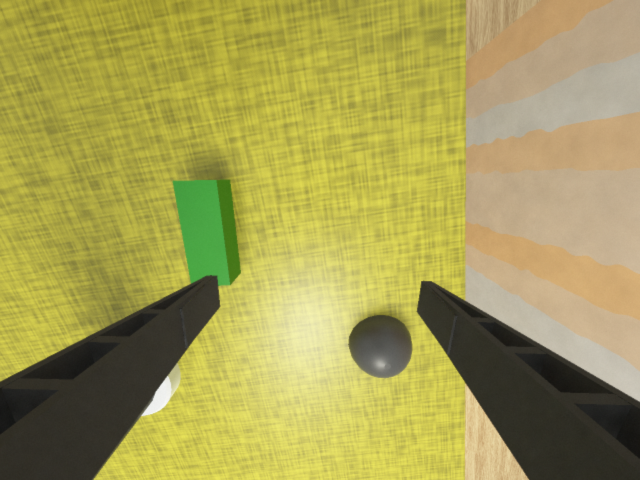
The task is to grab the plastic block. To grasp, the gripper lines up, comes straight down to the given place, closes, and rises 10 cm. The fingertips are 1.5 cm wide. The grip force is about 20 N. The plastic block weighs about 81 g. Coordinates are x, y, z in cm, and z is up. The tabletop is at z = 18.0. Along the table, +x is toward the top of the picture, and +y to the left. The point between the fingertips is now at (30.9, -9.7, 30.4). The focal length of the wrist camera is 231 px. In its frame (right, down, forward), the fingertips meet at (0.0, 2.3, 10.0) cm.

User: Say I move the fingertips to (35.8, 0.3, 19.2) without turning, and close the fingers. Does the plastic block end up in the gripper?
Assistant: Yes

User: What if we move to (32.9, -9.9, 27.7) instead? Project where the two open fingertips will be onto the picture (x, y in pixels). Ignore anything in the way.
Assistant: (240, 230) and (405, 234)

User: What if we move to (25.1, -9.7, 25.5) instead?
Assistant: (258, 332) and (381, 336)

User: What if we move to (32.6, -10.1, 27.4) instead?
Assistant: (246, 236) and (407, 240)
